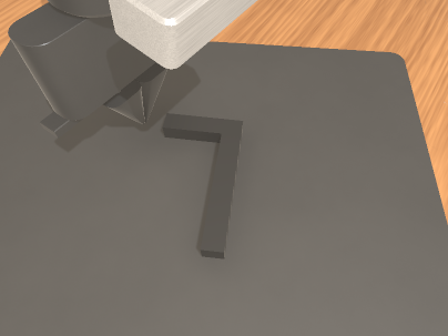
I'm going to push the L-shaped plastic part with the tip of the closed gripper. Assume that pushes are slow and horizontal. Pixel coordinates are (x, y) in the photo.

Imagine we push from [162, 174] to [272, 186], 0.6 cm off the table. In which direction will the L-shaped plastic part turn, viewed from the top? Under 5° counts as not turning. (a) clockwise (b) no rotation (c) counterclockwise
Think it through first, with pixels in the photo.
In the photo, it goes mostly right.
The center of mass is at [215, 165].
The push's line passes below the center of mass.
Pushing right, below the center of mass, turns it counterclockwise.
Answer: c
